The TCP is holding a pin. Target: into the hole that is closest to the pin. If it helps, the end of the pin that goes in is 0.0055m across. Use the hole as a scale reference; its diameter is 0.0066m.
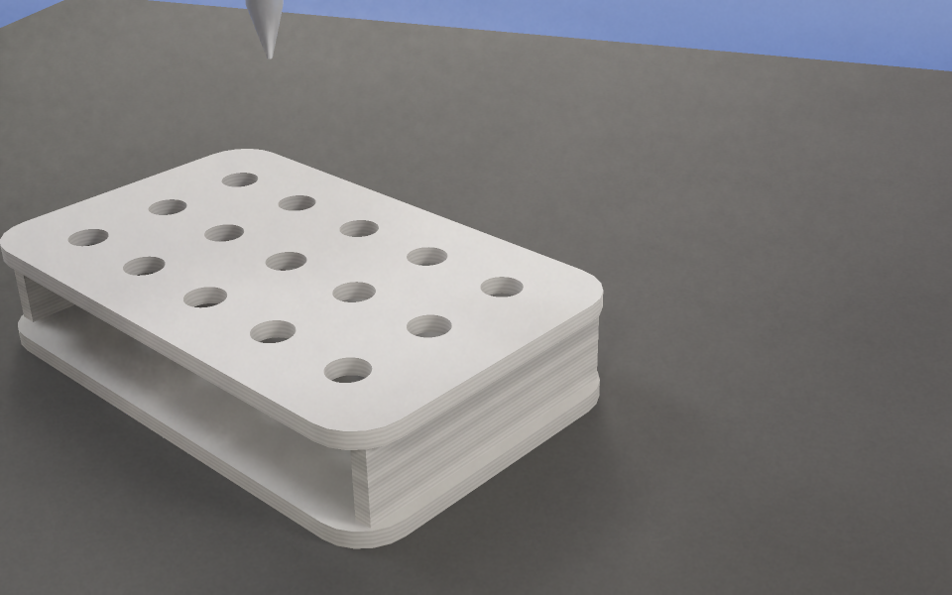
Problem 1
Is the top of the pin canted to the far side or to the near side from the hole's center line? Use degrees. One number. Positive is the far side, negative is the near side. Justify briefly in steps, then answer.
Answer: If it were straight, the pin would be seen about 72° from end-on
It's seen about 72° from end-on
Its top leans 72 - 72 = 0°
Final answer: 0
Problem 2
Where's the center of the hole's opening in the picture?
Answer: [286, 261]
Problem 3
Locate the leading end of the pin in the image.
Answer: [269, 58]
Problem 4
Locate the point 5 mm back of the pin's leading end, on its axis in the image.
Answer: [266, 25]
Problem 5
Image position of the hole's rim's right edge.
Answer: [306, 259]
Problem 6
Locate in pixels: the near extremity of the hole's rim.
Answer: [287, 270]
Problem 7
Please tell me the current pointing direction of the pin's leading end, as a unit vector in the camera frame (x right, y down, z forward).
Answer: [0.02, 0.88, 0.47]
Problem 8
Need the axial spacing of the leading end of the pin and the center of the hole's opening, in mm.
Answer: 33.3 mm
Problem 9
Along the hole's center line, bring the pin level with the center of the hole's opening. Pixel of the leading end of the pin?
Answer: [288, 258]
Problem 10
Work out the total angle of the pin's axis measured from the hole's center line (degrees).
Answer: 0°
